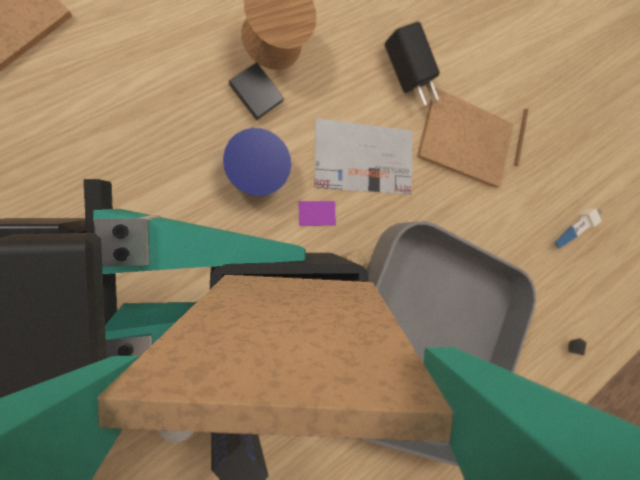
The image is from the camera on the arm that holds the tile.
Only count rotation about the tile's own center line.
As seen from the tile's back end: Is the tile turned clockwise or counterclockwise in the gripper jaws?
clockwise
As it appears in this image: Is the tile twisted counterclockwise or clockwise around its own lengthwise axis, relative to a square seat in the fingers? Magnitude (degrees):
clockwise, 4°
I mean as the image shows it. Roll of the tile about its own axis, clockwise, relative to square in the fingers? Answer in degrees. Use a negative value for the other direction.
4
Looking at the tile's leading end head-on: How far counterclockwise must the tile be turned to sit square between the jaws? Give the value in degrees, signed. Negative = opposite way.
-4
